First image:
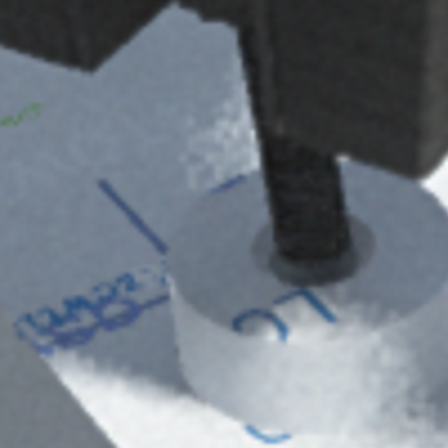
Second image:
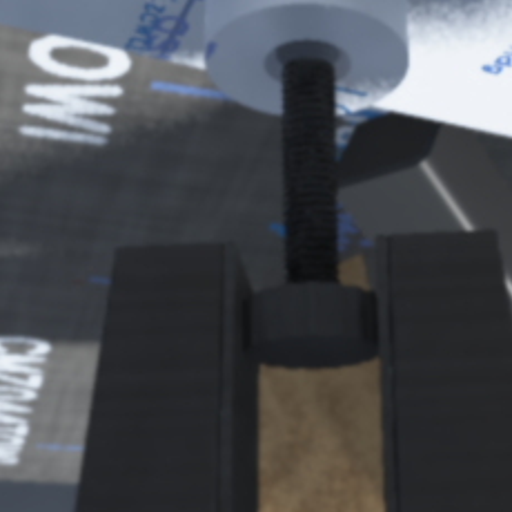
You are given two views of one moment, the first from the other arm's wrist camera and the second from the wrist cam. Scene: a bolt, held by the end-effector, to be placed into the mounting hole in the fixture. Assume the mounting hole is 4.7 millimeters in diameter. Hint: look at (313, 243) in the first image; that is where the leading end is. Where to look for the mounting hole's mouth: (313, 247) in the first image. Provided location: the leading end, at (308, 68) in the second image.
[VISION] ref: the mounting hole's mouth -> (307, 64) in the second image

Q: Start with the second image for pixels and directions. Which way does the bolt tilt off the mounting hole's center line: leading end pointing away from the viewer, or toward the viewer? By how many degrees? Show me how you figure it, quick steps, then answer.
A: If it were straight, the bolt would be seen about 57° from end-on
It's seen about 63° from end-on
Its back end leans 63 - 57 = 6° away from the viewer, so its leading end points toward the viewer
Answer: toward, 6°

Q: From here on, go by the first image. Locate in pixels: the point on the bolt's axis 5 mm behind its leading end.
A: (301, 170)

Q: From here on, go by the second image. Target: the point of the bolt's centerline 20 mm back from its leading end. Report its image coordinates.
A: (312, 334)

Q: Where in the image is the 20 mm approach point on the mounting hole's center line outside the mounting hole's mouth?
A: (309, 321)

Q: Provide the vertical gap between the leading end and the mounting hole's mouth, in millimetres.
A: 0.3 mm

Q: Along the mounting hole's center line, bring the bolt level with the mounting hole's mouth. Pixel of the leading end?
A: (308, 64)

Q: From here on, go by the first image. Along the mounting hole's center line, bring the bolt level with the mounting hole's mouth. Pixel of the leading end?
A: (313, 248)
